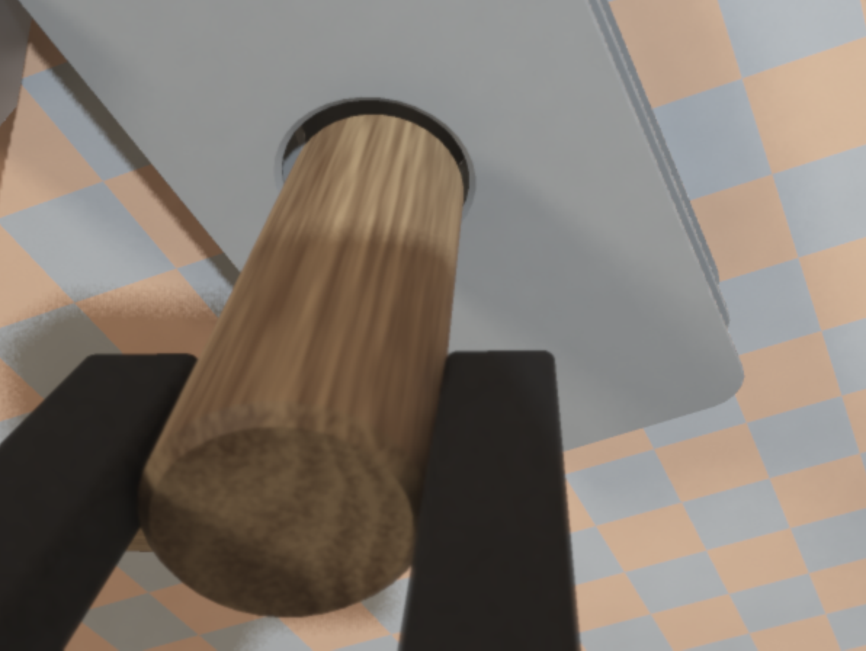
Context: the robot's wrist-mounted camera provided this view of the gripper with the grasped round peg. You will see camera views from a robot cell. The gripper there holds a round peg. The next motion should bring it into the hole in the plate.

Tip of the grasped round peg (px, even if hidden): (379, 188)
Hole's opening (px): (376, 181)
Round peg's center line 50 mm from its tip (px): (316, 409)
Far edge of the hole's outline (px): (361, 249)
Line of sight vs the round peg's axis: 28 degrees
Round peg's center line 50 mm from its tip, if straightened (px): (320, 467)

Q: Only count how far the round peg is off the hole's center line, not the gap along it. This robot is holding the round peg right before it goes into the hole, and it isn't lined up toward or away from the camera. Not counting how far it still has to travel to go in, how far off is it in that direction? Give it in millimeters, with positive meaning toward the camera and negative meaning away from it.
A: +6 mm

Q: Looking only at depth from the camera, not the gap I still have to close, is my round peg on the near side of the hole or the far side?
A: It's on the near side.

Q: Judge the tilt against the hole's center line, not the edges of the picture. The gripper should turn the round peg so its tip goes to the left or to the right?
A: So the tip goes to the left.

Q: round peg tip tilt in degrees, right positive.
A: 2

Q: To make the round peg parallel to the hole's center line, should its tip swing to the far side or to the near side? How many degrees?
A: Near side, 10 degrees

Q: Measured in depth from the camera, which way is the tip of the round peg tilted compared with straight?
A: Away from the camera
